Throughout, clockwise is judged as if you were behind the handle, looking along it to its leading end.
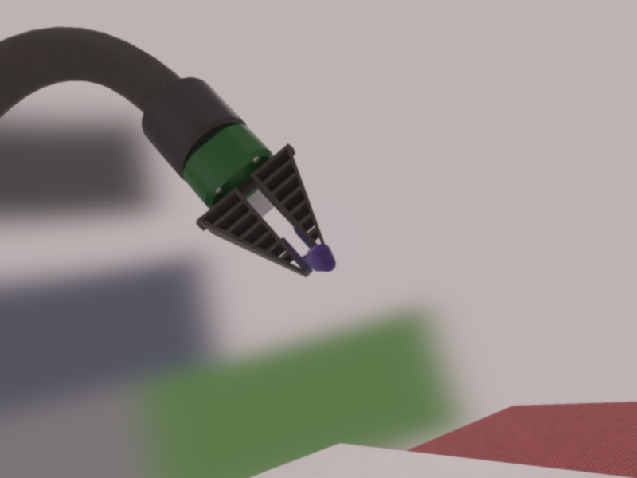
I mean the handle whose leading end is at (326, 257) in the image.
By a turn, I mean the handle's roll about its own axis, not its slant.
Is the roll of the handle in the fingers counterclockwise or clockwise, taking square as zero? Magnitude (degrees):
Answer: Counterclockwise, 17°
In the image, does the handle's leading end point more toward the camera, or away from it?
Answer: Toward
